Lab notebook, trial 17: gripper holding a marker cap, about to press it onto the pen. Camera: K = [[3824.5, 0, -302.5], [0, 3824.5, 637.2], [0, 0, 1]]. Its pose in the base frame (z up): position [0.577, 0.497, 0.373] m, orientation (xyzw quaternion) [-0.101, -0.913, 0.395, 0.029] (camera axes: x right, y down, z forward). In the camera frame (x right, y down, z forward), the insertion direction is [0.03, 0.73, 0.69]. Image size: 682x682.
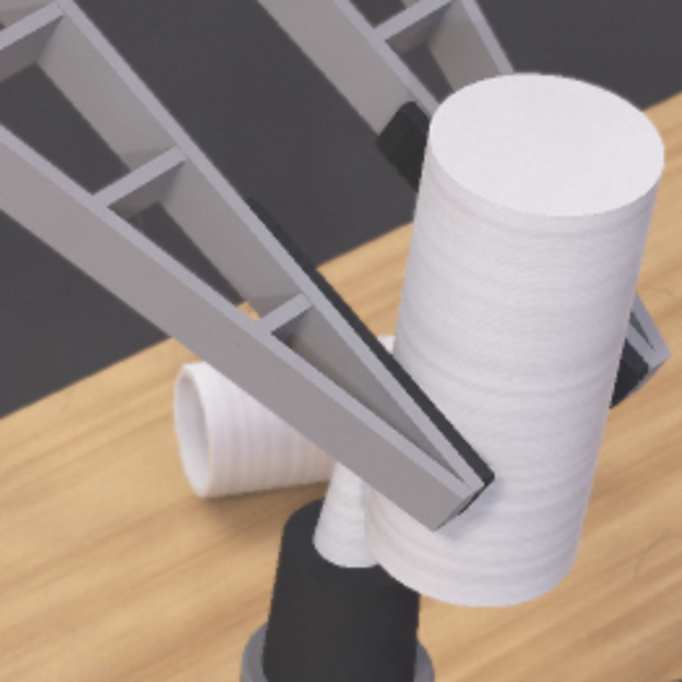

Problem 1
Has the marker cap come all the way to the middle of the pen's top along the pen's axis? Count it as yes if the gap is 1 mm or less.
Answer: Yes
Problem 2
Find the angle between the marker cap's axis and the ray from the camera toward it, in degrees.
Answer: 48
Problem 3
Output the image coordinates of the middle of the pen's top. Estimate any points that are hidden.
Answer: [363, 454]
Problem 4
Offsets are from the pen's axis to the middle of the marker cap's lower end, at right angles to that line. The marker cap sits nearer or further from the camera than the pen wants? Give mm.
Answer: Nearer, 10.3 mm.
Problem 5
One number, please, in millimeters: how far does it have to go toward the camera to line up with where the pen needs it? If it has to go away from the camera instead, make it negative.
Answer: -10.3 mm
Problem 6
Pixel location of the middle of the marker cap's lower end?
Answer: [469, 535]
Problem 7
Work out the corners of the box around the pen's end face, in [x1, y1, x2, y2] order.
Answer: [339, 439, 388, 470]
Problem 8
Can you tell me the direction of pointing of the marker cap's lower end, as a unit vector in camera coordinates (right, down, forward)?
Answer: [0.00, 0.71, 0.70]
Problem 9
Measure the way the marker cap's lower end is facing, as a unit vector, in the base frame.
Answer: [0.02, -0.03, -1.00]
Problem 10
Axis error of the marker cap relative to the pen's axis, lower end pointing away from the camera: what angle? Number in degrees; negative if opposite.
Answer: 1
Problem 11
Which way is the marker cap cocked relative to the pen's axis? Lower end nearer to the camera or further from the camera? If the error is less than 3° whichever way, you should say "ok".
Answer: ok
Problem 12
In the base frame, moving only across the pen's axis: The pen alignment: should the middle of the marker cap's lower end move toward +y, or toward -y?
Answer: -y
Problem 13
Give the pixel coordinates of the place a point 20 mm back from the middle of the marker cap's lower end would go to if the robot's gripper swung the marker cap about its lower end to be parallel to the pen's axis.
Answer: [494, 368]
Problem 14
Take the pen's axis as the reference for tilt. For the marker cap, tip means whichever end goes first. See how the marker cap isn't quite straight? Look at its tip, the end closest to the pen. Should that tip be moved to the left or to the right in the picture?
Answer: Right
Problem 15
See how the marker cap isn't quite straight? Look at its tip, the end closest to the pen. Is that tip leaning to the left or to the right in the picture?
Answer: Left
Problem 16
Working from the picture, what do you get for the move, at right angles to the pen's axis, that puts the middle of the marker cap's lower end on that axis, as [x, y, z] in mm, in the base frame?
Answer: [5.5, -13.8, 0.0]
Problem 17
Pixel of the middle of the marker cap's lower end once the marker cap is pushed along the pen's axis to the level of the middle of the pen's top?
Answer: [469, 539]
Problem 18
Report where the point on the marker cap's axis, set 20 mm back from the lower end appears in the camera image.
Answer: [501, 372]
